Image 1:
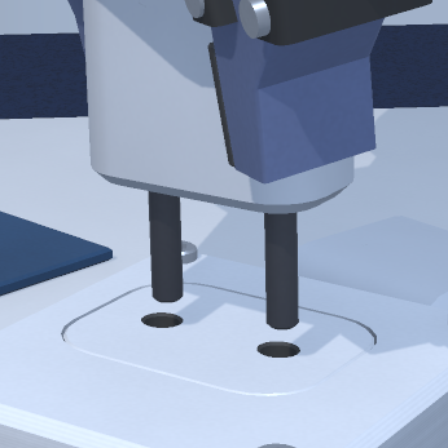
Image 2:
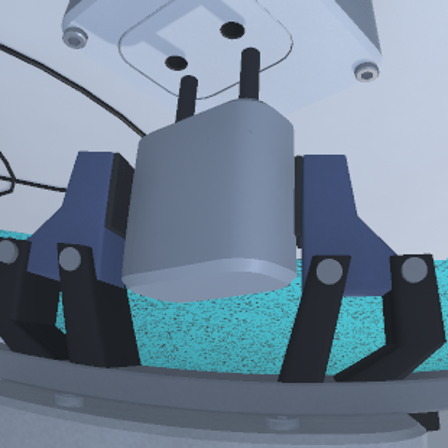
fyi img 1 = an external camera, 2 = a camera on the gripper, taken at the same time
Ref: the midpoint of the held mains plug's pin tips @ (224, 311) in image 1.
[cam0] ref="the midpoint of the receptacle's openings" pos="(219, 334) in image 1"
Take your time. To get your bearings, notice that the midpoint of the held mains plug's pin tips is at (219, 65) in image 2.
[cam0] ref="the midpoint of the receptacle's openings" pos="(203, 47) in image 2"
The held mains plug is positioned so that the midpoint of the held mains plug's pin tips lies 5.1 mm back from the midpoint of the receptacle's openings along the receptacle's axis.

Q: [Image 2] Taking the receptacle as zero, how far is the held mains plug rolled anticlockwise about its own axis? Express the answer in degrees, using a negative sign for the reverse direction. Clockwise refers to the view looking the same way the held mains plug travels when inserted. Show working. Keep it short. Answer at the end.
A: Across its tip, its midline runs from (183, 81) to (258, 48)
Matched to the receptacle, that would run from (185, 83) to (256, 47)
So it's rolled about 3° clockwise
Answer: -3
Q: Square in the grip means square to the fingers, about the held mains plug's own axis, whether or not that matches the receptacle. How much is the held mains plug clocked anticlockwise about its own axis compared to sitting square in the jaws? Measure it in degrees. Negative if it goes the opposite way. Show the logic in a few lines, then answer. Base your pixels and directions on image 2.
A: Across its tip, its midline runs from (183, 81) to (258, 48)
Square in the fingers, that would run from (172, 67) to (267, 64)
So it's rolled about 30° anticlockwise
Answer: 30
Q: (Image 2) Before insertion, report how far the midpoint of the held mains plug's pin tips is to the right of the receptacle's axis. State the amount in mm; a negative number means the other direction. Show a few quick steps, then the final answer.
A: Tip at (219, 65), receptacle at (203, 47)
Gap along the axis ≈ 5.1 mm
Pushed straight in, it lands at (220, 50)
Its miss has a component of 17.4 px to the right
Scale that way ≈ 4.06 px/mm
Offset = 17.4 / 4.06 = 4.3 mm
Answer: 4.3
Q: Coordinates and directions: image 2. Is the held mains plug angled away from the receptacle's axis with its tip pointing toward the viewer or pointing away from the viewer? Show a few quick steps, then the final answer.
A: Tip at (219, 65)
50 mm back along its center line: (204, 272)
If it were straight, that would be at (206, 269)
The difference has a component of 3.9 px away from the viewer
At about 1.61 px/mm, that's 3.9 / 1.61 = 2.4 mm
Its back end leans asin(2.4 / 50) = 3° that way, so its tip points toward the viewer
Answer: Toward
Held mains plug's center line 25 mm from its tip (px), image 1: (219, 136)
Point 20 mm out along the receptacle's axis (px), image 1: (222, 198)
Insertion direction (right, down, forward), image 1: [-0.02, 0.96, 0.27]
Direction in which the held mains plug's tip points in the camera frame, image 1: [0.03, 0.96, 0.28]
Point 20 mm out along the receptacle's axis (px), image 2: (195, 114)
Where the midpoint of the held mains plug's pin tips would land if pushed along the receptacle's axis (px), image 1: (223, 346)
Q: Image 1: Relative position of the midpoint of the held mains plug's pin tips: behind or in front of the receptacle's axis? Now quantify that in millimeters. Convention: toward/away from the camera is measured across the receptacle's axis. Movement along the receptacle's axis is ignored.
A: In front, 4.2 mm
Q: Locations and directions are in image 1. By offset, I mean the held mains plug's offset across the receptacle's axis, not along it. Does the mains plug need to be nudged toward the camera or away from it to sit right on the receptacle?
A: Away from it
